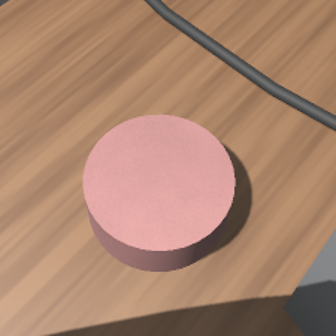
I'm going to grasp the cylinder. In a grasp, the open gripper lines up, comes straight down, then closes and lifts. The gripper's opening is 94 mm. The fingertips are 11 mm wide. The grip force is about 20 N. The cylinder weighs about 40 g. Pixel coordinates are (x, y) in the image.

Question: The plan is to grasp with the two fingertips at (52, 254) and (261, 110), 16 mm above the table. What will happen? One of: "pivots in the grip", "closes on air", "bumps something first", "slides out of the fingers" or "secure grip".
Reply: secure grip
